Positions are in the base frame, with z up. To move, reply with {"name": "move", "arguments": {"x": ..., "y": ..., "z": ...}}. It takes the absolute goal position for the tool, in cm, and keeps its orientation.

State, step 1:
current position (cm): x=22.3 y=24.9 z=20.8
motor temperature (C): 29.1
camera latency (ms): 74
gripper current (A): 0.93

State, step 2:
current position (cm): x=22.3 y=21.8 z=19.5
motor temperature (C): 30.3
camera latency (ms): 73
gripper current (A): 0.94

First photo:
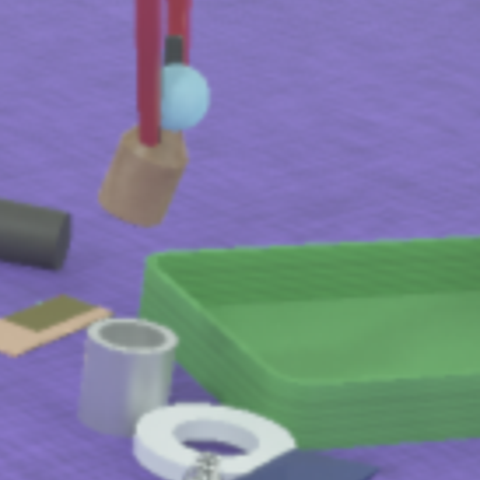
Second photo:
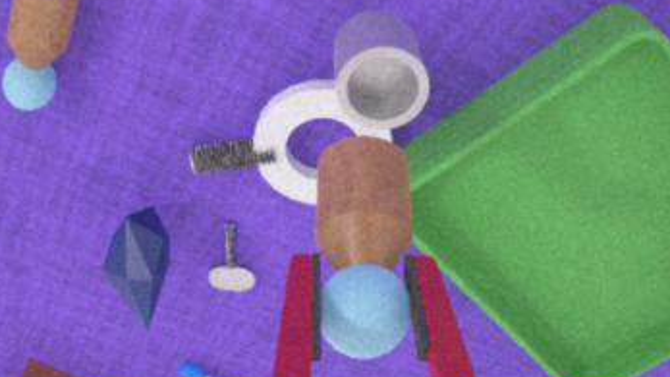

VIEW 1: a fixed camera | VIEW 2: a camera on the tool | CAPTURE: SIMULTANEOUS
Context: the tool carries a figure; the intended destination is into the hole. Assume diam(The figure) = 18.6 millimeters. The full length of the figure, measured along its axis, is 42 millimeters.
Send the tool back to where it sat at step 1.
{"name": "move", "arguments": {"x": 22.3, "y": 24.9, "z": 20.8}}
